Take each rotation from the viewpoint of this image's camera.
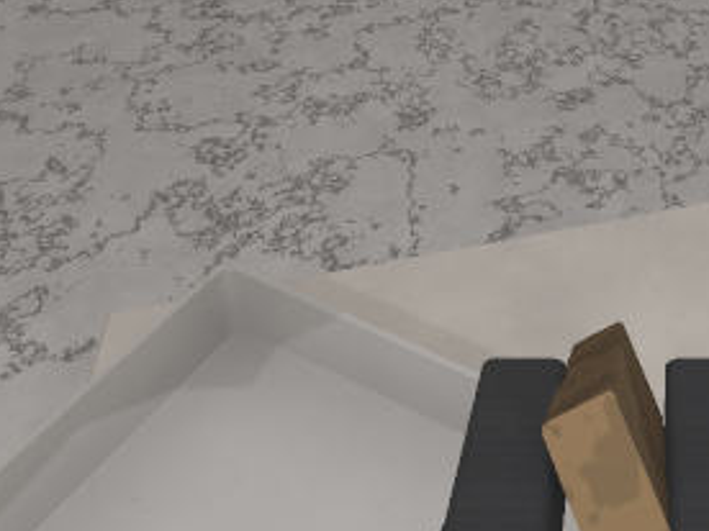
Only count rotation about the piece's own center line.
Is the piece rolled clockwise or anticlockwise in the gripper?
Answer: Anticlockwise
